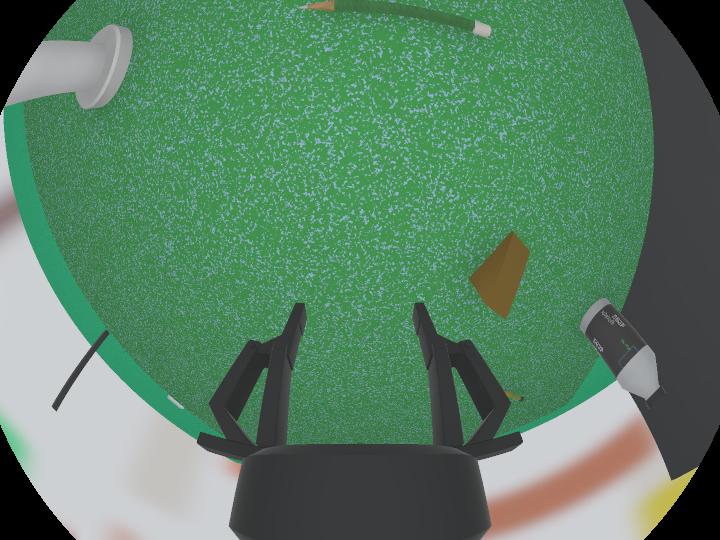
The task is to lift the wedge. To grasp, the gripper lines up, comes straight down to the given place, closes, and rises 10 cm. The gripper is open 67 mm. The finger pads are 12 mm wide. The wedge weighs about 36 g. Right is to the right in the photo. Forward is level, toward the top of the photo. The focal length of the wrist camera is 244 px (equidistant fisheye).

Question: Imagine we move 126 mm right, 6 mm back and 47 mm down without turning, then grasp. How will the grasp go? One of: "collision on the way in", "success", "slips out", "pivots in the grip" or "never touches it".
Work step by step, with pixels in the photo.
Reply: Open fingertips: (469, 277) and (528, 276)
Their height above the table: 11 mm
Way in: clear.
The fingers overlap it by 27 mm from their tips.
Width at the pads: 45 mm
Once gripped, the pads press on it about 10° from head-on.
Weight: about 36 g
Center of mass: (500, 278), 4 mm horizontally from the middle of where it's gripped
The pads can hold that.
Answer: success
